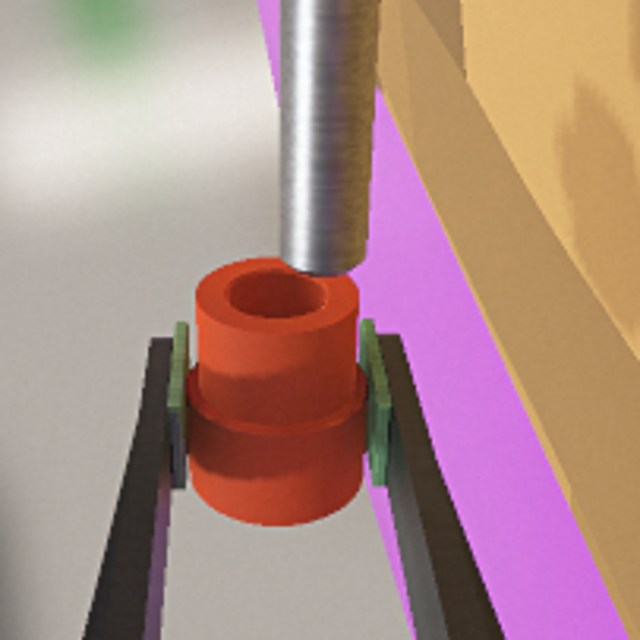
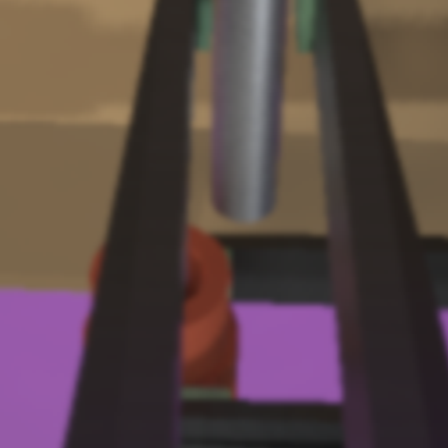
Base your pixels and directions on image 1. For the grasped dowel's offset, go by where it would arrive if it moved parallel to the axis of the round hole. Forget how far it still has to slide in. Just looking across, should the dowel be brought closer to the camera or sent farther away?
farther away
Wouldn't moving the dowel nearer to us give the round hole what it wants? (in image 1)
No
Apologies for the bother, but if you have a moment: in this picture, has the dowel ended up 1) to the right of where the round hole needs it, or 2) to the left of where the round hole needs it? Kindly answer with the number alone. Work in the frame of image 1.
1
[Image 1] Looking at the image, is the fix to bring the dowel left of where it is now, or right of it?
The fix is to bring it left.
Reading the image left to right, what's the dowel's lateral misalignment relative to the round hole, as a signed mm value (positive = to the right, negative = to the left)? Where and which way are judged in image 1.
+4.5 mm
